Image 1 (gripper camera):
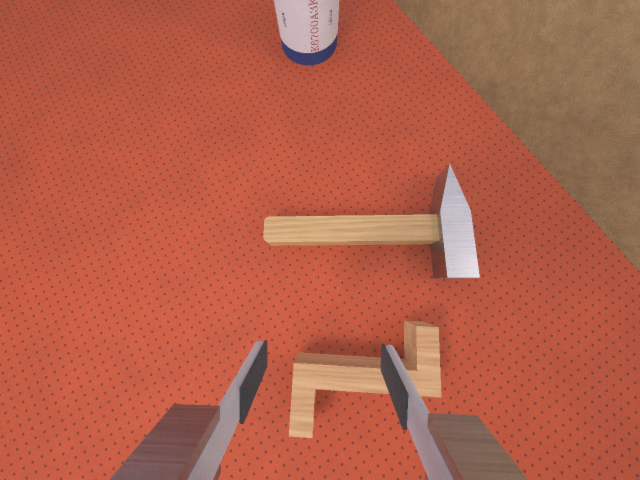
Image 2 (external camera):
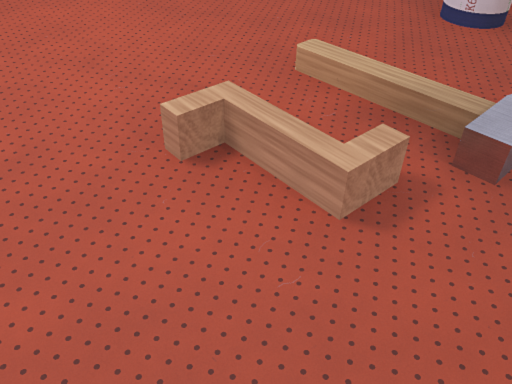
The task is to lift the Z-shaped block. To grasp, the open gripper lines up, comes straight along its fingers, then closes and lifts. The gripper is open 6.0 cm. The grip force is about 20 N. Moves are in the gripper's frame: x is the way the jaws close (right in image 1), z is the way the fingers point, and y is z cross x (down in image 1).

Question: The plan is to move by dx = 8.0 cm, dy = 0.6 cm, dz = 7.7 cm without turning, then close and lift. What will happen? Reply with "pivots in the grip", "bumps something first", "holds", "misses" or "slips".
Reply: holds
